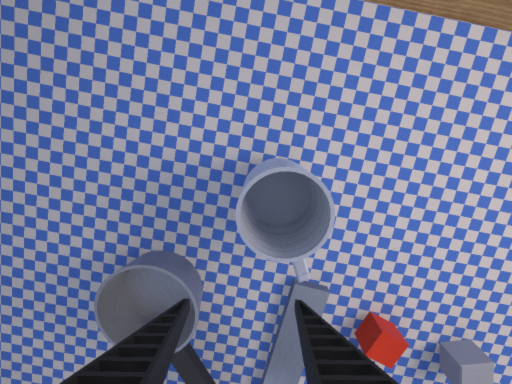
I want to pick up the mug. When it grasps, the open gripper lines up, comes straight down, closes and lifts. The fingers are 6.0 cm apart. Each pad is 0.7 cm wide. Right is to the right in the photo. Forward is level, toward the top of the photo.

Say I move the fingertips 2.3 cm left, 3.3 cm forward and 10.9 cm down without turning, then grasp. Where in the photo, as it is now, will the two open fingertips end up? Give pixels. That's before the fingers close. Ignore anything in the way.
(193, 202) and (256, 203)

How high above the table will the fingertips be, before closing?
5.2 cm

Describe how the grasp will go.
It's held firmly, and lifts cleanly.

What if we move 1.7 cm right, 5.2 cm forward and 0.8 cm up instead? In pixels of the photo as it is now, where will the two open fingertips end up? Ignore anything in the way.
(213, 221) and (332, 222)

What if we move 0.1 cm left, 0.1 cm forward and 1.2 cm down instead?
(192, 291) and (290, 292)

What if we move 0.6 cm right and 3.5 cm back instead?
(203, 356) and (303, 357)
